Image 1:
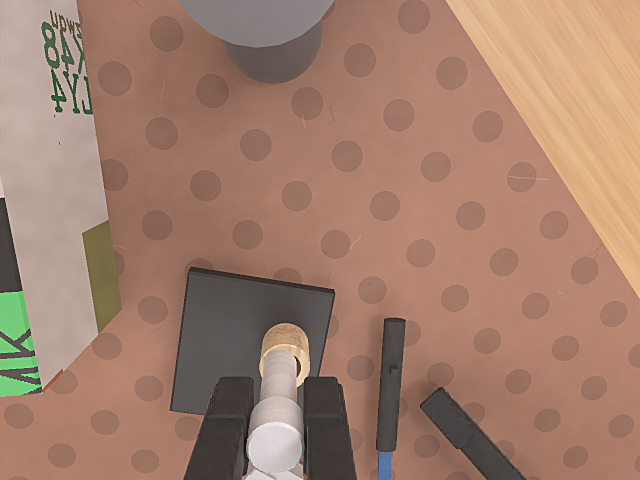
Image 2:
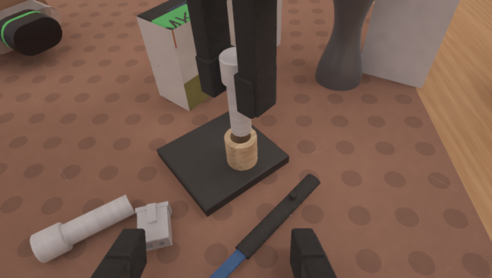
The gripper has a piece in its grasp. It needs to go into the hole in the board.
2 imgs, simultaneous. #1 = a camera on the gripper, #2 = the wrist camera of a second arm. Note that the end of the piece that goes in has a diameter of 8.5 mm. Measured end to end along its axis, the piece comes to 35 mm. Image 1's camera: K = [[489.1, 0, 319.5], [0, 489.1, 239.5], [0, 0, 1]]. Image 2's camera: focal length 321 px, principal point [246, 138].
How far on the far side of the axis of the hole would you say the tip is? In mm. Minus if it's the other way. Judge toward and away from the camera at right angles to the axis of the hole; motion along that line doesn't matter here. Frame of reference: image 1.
-1.9
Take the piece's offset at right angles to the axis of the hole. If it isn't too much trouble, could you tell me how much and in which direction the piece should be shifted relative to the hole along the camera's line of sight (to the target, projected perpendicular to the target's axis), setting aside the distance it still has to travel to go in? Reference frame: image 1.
1.9 mm away from the camera
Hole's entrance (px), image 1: [284, 368]
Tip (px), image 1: [280, 364]
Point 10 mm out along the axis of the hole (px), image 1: [284, 387]
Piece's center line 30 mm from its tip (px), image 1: [276, 433]
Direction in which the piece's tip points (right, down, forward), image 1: [-0.05, -0.22, 0.97]
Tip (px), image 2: [241, 129]
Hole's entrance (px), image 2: [240, 135]
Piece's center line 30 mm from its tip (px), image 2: [236, 67]
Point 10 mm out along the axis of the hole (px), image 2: [239, 118]
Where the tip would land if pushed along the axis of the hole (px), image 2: [241, 132]
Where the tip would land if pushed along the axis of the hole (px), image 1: [280, 361]
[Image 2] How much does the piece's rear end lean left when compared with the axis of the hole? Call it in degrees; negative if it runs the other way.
0.2
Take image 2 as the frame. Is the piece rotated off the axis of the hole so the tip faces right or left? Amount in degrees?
Right, 0.2 deg
